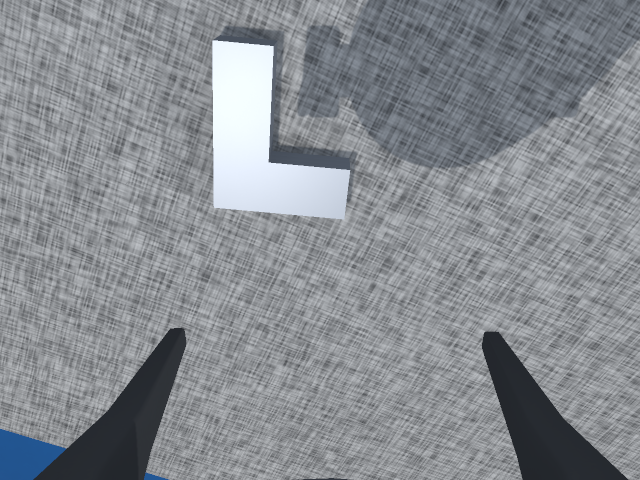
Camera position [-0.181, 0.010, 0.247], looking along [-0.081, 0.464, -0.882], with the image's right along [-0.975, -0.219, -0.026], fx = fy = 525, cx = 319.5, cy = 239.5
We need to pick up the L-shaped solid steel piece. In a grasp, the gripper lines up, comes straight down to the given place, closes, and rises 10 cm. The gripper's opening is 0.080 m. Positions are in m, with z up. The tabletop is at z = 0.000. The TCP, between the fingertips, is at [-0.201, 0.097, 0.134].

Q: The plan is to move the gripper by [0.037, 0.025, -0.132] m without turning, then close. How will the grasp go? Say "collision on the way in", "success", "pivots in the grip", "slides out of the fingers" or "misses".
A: collision on the way in

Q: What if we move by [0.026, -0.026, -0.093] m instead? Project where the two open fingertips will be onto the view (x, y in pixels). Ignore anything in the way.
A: [186, 127] and [386, 127]

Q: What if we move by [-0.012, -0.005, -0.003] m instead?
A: [232, 323] and [528, 326]

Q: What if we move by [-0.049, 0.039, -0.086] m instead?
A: [330, 304] and [506, 305]
